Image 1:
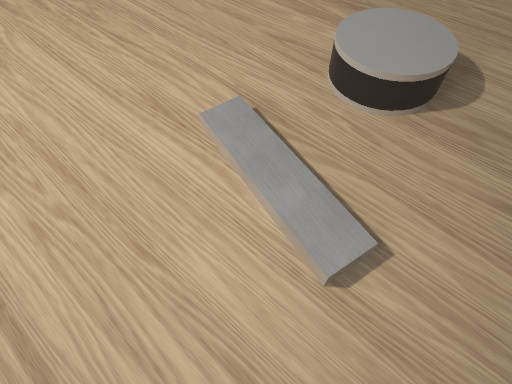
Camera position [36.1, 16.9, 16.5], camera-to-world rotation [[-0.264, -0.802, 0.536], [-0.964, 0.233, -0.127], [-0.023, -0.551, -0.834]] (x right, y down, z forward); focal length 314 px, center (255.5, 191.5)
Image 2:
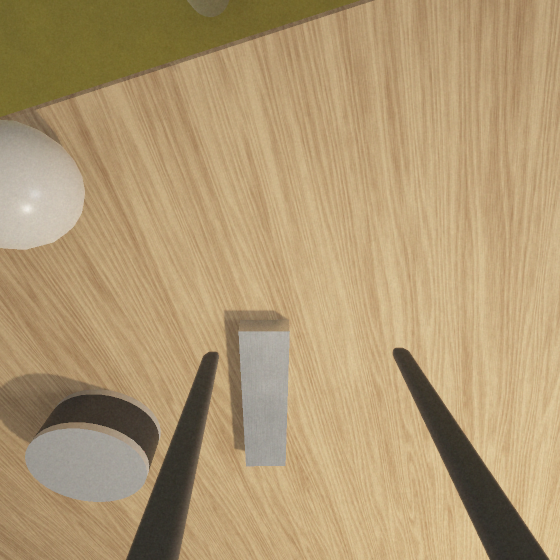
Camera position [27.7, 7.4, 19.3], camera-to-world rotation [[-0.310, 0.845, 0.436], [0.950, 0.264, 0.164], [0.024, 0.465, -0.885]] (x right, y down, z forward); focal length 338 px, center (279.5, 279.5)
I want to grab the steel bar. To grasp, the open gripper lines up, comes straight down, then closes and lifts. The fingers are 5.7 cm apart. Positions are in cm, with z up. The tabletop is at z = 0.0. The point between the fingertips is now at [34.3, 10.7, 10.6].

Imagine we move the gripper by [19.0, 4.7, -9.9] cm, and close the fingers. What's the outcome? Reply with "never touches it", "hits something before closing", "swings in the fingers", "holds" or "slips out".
swings in the fingers

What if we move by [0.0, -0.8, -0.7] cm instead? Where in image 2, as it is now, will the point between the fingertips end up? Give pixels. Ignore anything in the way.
[283, 335]

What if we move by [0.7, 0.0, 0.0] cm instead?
[299, 369]

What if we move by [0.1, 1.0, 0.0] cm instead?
[334, 362]

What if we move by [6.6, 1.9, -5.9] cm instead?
[288, 379]
